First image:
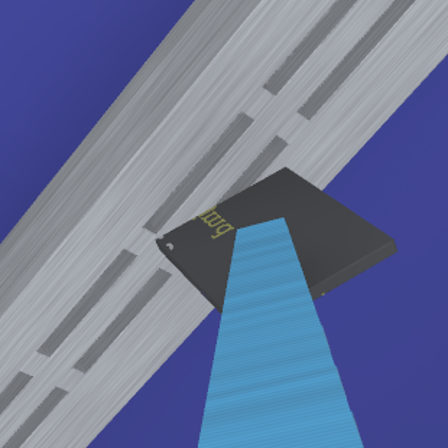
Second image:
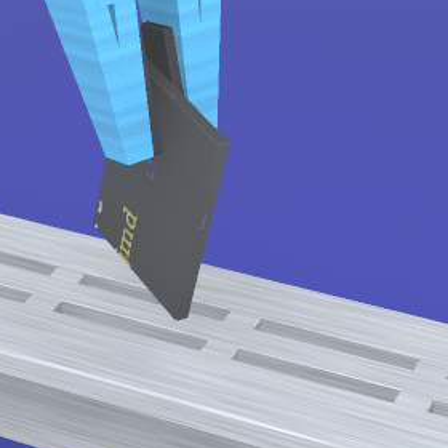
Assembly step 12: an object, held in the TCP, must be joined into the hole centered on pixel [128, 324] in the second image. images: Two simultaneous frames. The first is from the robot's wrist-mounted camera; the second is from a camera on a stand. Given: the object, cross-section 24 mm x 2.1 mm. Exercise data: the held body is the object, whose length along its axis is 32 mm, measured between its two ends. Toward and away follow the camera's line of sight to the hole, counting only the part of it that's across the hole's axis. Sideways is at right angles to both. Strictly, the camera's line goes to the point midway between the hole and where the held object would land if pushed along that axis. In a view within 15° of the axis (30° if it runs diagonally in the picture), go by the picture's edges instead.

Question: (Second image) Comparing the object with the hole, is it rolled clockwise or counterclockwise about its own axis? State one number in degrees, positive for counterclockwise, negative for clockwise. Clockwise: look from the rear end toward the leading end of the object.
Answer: -31.0
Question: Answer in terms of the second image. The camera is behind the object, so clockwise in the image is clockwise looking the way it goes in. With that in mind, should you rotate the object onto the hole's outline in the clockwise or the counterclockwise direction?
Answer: Rotate it in the counterclockwise direction.
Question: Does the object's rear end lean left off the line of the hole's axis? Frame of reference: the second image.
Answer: No
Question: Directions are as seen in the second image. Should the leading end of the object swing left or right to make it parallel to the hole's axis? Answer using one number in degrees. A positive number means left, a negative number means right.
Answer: -12.3
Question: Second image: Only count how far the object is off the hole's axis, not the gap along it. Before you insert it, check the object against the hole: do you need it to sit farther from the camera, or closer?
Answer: Closer
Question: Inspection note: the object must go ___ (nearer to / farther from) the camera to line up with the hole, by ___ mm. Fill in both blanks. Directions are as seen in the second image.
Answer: Nearer to, 4.3 mm
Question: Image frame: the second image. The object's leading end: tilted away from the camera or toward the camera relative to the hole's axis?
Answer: Away
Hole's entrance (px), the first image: (232, 197)
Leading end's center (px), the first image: (222, 207)
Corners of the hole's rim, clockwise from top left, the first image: (276, 136), (288, 144), (191, 254), (178, 247)
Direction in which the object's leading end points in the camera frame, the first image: [-0.36, -0.41, 0.84]
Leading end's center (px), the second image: (138, 270)
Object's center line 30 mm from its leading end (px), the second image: (174, 106)
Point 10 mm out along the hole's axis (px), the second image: (125, 269)
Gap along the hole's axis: 6.6 mm
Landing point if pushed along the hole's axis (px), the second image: (141, 306)
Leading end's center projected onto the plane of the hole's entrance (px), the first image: (210, 186)
